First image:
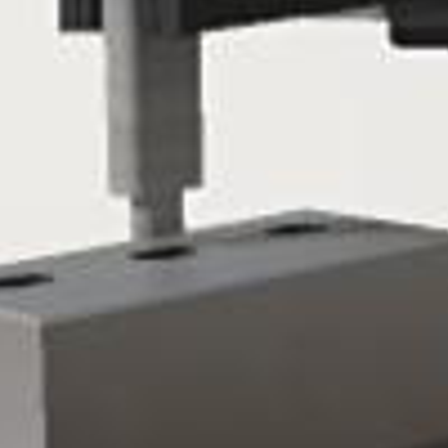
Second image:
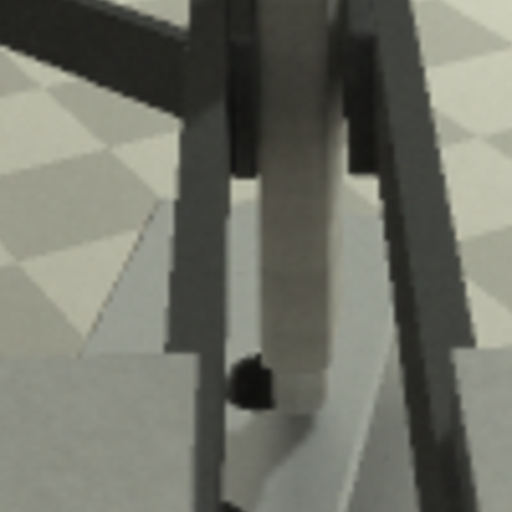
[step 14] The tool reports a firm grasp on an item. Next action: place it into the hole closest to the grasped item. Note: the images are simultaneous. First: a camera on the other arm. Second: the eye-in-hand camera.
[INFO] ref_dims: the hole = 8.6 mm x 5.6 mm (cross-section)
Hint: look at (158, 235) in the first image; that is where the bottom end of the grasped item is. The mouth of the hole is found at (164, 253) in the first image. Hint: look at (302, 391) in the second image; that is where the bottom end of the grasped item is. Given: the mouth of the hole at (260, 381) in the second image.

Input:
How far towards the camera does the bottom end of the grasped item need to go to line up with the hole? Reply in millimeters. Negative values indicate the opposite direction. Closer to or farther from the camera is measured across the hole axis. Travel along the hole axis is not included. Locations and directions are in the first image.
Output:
5
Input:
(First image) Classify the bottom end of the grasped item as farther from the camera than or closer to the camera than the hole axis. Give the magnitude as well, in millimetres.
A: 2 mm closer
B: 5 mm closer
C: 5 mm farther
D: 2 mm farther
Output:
C
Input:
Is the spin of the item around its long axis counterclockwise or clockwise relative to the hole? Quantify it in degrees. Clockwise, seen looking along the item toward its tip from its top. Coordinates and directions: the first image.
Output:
2.6° counterclockwise
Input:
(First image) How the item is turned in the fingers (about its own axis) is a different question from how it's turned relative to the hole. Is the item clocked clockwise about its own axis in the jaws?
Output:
yes
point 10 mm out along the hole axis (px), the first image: (162, 172)
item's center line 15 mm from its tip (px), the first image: (154, 115)
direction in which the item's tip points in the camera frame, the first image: [0.05, 0.98, 0.17]
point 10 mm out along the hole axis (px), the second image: (259, 280)
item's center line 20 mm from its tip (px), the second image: (301, 181)
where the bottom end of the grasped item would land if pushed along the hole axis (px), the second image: (303, 404)
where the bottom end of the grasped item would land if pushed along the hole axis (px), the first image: (158, 245)
